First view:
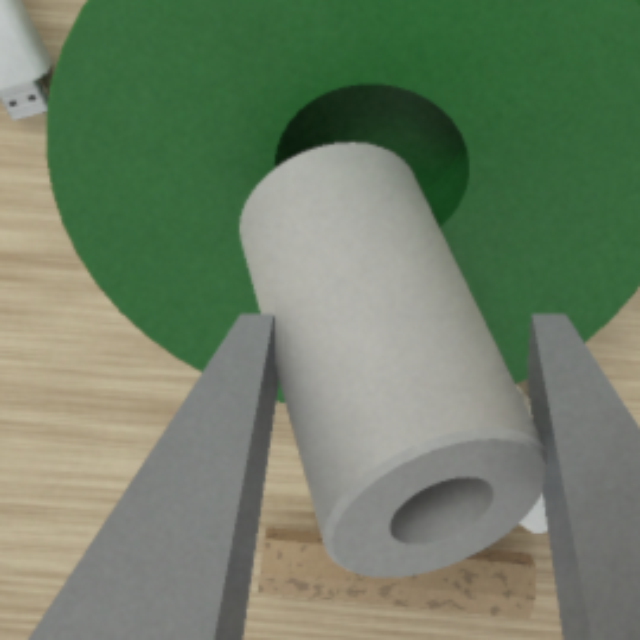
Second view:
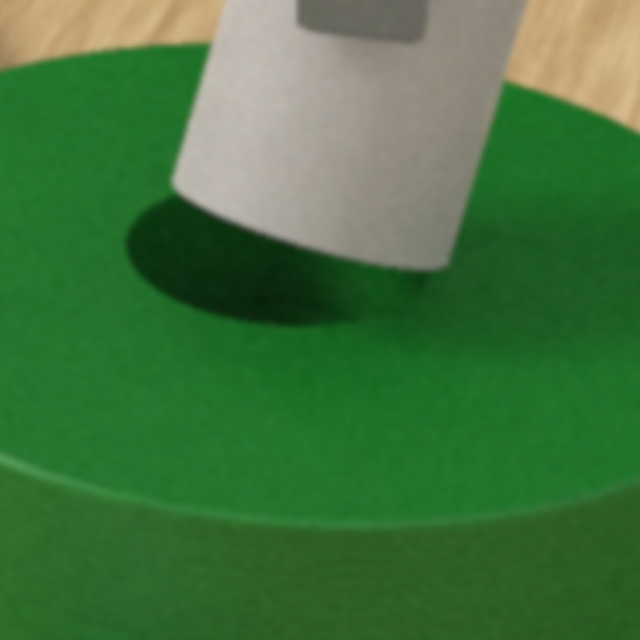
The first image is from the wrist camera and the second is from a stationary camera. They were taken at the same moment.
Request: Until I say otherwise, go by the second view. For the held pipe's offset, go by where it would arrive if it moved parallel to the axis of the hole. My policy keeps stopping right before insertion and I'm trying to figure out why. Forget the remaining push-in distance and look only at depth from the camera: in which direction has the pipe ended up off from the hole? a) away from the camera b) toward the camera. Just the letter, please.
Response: b
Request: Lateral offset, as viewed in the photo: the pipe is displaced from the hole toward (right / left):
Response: Right
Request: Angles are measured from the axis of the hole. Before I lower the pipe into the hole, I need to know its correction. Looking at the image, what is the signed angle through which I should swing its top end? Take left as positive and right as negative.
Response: 12°
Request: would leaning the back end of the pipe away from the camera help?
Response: no
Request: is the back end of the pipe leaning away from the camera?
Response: yes
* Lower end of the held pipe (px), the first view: [330, 214]
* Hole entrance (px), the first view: [372, 170]
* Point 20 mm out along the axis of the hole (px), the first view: [368, 247]
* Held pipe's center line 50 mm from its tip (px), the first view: [442, 511]
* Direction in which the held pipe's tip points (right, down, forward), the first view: [-0.31, -0.58, 0.76]
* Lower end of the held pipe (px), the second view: [310, 221]
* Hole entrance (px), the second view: [278, 251]
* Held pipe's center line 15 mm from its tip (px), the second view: [354, 74]
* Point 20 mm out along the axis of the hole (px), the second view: [293, 70]
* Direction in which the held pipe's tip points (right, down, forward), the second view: [-0.27, 0.94, 0.18]
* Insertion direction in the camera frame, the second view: [-0.05, 0.89, 0.46]
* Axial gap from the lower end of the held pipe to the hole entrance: 7 mm
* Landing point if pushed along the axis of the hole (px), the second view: [304, 284]
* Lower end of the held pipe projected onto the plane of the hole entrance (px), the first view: [333, 188]
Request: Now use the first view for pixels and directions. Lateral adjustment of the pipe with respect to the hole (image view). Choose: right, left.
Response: Right
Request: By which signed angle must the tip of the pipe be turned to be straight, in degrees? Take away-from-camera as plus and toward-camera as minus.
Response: +9°
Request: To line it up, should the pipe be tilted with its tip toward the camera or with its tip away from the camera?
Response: Tilt it 9° with its tip away from the camera.
